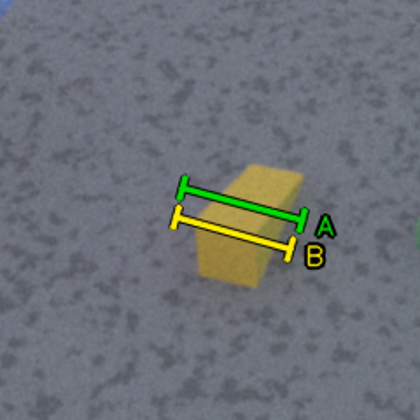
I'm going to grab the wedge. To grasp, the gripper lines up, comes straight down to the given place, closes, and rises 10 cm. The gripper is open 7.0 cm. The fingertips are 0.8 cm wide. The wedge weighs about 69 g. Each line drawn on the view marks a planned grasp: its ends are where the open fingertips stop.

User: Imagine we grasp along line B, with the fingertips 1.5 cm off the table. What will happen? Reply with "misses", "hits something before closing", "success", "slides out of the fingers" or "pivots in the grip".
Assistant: success
